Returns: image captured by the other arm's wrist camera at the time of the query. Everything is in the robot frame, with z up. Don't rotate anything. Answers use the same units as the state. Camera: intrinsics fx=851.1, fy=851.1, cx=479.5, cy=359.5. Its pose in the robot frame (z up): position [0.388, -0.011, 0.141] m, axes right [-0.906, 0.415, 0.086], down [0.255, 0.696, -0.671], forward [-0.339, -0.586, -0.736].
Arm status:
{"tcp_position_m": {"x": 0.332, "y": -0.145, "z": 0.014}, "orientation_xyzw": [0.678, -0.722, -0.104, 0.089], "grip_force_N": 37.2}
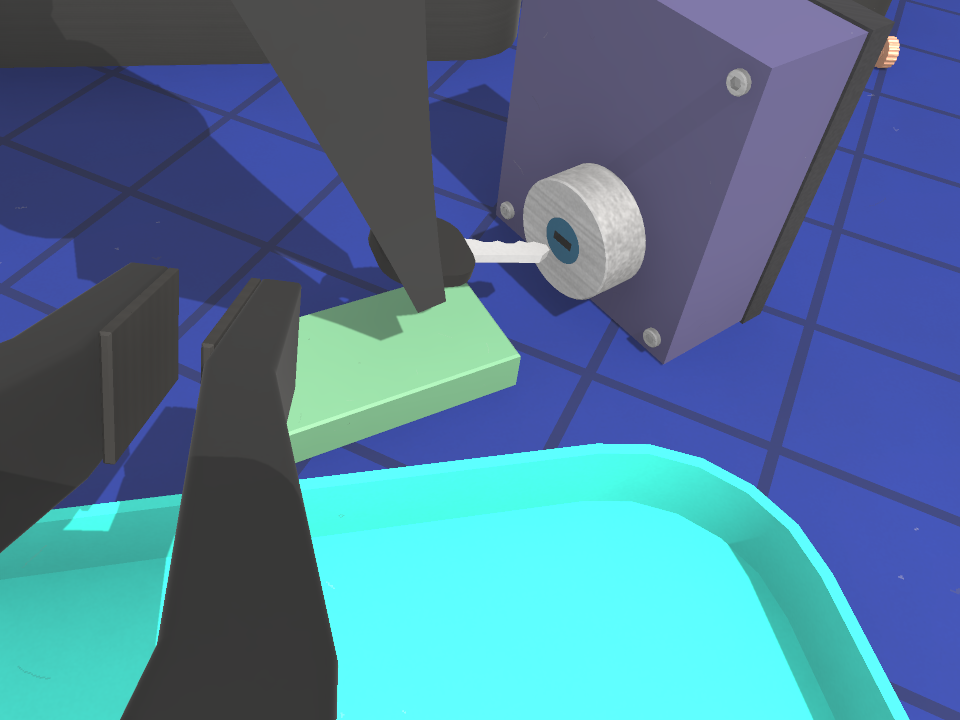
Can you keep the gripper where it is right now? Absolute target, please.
{"x": 0.332, "y": -0.145, "z": 0.014}

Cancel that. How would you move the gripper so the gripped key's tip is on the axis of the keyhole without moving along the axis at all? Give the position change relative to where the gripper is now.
{"x": 0.000, "y": -0.002, "z": -0.001}
